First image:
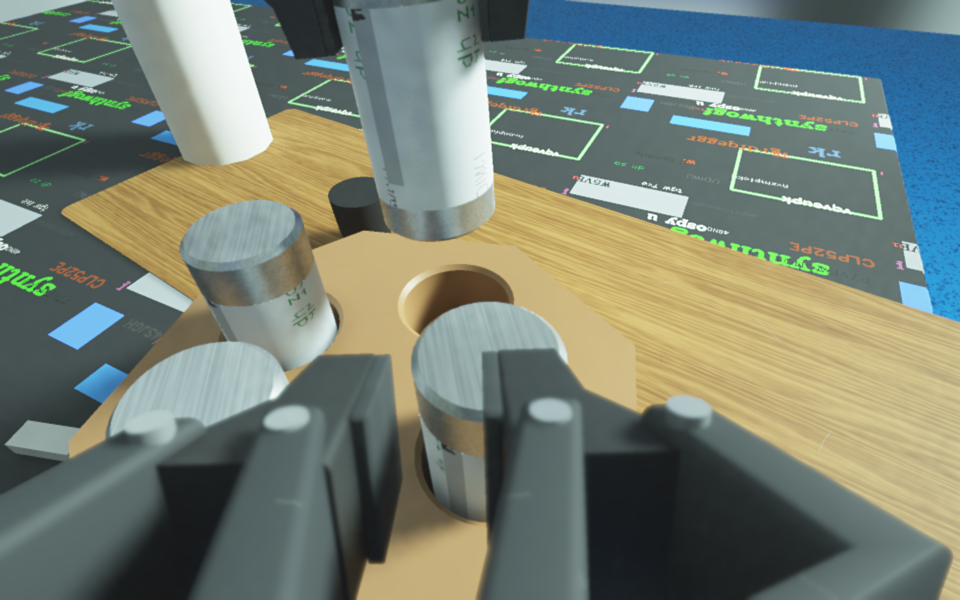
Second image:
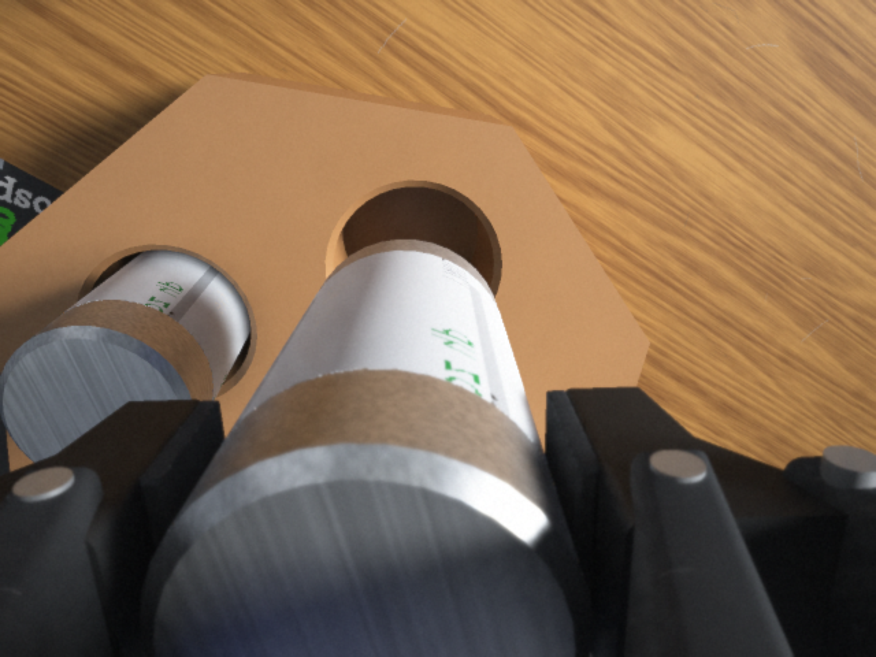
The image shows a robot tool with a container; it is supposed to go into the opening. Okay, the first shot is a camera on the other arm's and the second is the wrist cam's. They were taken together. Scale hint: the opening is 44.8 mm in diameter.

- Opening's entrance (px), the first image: [456, 300]
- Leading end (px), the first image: [440, 214]
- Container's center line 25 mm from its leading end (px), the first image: [430, 148]
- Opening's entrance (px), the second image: [414, 269]
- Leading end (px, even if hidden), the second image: [406, 329]
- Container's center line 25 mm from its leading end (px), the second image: [400, 376]
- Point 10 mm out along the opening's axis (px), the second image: [415, 280]
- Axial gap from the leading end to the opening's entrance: 42.9 mm
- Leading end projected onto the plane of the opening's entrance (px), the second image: [403, 270]
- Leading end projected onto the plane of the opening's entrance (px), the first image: [448, 300]
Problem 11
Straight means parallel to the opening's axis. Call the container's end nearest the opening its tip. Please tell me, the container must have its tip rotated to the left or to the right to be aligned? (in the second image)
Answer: To the left.
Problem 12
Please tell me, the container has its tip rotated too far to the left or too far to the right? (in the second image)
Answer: Too far to the right.
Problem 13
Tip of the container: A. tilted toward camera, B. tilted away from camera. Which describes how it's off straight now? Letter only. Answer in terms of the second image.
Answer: B
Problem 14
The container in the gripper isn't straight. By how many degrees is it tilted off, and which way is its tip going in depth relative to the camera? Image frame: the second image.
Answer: 4°, tip away from the camera
